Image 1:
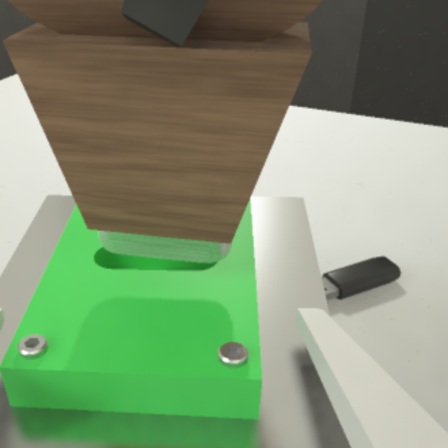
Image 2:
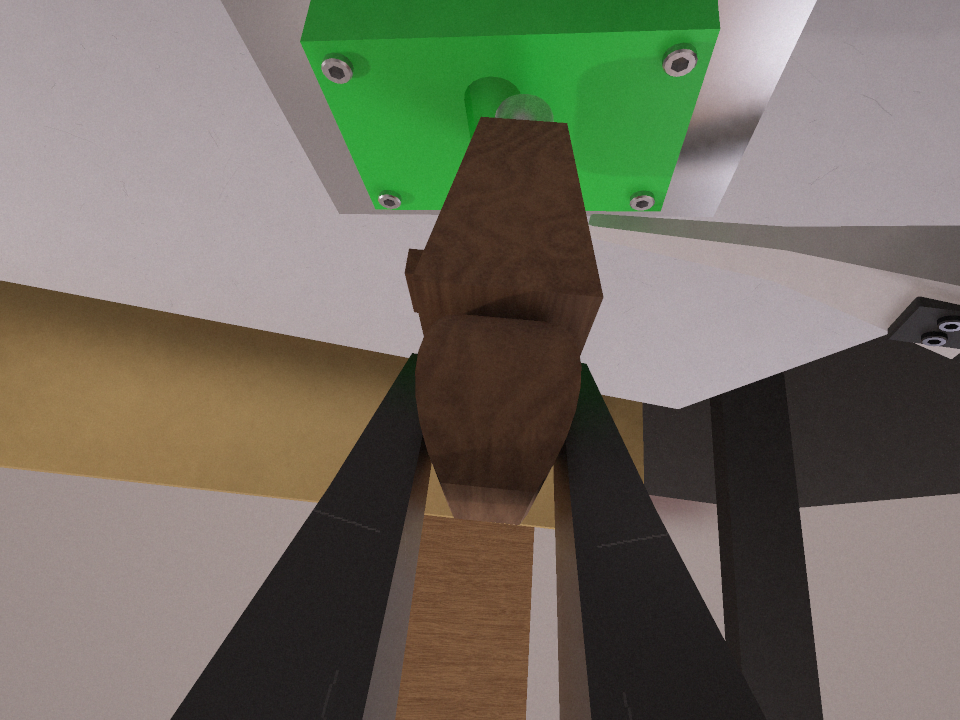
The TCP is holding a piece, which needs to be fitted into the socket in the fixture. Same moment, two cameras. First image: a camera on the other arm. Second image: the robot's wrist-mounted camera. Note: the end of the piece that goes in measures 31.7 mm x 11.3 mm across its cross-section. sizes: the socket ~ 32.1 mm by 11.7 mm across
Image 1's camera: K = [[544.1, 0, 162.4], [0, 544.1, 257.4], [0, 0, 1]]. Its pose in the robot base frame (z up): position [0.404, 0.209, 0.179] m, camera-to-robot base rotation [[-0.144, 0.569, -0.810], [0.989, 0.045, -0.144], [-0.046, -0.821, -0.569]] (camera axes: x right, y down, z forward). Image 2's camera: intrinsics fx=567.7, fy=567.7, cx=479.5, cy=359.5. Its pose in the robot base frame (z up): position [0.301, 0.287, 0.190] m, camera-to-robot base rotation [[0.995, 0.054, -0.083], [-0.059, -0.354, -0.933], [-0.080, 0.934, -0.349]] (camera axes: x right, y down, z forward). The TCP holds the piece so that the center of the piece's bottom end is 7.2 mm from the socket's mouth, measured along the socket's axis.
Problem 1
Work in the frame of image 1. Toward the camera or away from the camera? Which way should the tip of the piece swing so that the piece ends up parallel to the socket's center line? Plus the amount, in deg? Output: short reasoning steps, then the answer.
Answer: If it were straight, the piece would be seen about 57° from end-on
It's seen about 57° from end-on
Its back end leans 57 - 57 = 0°
Answer: 0°
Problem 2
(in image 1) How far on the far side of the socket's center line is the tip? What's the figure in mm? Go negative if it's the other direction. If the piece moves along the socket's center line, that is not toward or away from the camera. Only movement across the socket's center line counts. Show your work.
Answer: Image 1: tip at (164, 245), socket at (155, 256)
Image 2: tip at (521, 153), socket at (496, 136)
Let g be the gap along the axis, d the offset away from image 1's camera, and s the offset to the right in image 1
s ≈ 2.3 mm
In image 1 it looks 2.4 mm out along the axis: 0.82 g + 0.57 d - 0.01 s = 2.4
In image 2 it looks 5.5 mm across the axis (right is positive): -0.96 d - 0.27 s = 5.5
Solving: g = 7.4 mm, d = -6.4 mm
Answer: -6.4
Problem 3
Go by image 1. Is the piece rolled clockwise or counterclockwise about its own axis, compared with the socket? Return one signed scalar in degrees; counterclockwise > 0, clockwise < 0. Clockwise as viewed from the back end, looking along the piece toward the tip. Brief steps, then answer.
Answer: Across its tip, its midline runs from (104, 239) to (227, 252)
Matched to the socket, that would run from (102, 242) to (227, 249)
So it's rolled about 5° clockwise
Answer: -5
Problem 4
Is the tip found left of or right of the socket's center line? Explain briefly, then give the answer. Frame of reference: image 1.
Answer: Tip at (164, 245), socket at (155, 256)
Gap along the axis ≈ 7.2 mm
Pushed straight in, it lands at (165, 270)
Its miss has a component of 9.2 px right
Scale that way ≈ 4.01 px/mm
Offset = 9.2 / 4.01 = 2.3 mm
Answer: right
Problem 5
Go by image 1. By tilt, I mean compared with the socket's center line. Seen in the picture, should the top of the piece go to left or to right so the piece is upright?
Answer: left
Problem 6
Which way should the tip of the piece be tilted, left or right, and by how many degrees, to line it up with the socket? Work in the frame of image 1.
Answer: Right, 2 degrees
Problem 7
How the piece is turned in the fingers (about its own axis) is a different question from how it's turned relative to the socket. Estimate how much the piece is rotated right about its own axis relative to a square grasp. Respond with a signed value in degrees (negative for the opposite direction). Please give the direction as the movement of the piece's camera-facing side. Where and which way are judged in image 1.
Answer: 0
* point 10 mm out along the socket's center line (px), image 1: (153, 222)
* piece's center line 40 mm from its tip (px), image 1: (164, 73)
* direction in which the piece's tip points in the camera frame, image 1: [0.00, 0.83, 0.56]
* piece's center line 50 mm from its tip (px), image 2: (499, 376)
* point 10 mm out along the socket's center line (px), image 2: (493, 173)
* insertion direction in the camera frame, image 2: [0.08, -0.93, 0.35]
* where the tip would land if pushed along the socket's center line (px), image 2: (523, 125)
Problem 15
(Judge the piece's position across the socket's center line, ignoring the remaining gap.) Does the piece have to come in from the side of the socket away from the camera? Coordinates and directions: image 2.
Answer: No
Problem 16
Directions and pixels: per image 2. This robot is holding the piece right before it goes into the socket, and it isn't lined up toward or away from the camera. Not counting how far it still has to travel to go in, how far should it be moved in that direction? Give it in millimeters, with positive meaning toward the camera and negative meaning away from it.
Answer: -3.8 mm
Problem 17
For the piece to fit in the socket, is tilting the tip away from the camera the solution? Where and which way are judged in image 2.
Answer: No
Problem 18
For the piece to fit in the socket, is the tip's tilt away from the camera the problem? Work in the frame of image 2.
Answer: Yes
